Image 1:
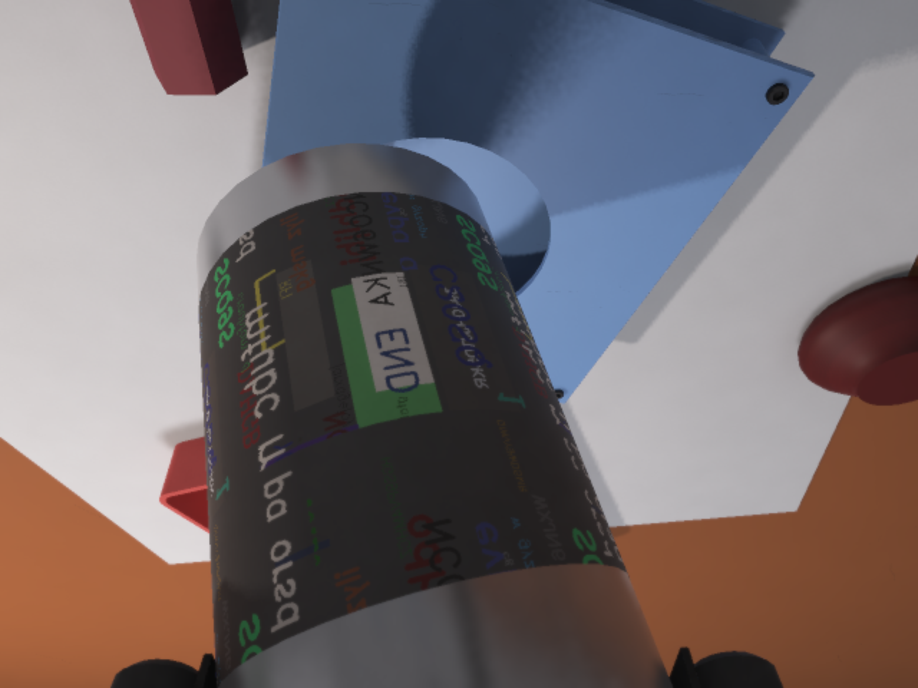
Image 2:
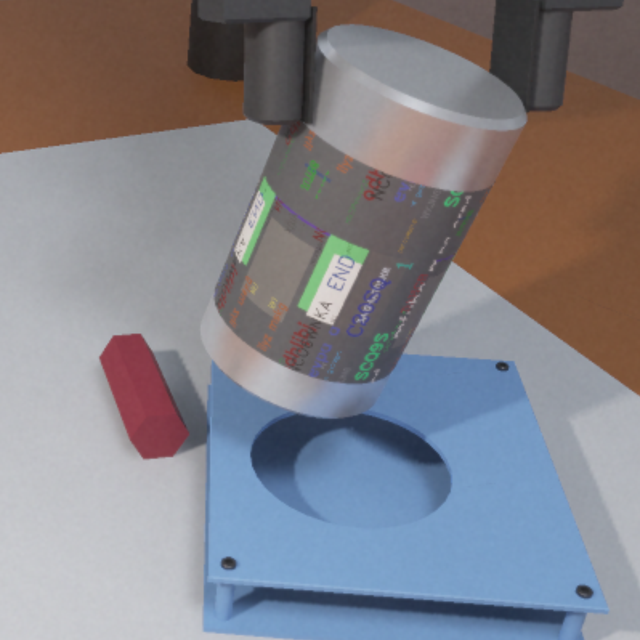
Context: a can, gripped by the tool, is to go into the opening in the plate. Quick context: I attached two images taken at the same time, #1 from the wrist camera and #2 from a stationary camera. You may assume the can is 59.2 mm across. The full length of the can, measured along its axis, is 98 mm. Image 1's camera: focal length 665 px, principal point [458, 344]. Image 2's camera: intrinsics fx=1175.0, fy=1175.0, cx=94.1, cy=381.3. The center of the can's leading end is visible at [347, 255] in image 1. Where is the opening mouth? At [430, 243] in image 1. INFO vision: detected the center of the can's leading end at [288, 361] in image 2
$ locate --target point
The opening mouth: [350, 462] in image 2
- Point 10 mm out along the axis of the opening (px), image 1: [429, 270]
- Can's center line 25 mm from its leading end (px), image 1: [368, 350]
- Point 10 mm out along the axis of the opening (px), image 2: [354, 437]
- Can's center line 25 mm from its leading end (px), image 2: [319, 295]
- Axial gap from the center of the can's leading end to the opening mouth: 0.027 m
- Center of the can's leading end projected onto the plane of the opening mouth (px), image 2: [278, 430]
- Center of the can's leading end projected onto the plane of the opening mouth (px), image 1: [358, 178]
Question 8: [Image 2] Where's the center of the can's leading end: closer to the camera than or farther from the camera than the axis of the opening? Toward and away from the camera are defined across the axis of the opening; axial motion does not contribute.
Farther
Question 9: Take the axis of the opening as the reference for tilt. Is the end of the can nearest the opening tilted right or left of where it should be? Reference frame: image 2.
left
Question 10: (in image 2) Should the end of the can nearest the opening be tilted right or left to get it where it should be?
right
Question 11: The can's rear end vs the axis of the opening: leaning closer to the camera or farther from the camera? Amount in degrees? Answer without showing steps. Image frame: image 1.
3° farther
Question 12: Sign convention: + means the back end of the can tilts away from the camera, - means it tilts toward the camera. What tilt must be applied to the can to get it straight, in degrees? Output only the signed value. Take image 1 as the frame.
-3
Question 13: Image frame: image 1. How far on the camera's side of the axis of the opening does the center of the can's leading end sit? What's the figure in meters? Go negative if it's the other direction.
0.018
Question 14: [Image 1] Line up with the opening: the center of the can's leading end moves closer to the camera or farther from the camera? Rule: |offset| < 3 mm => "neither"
Farther
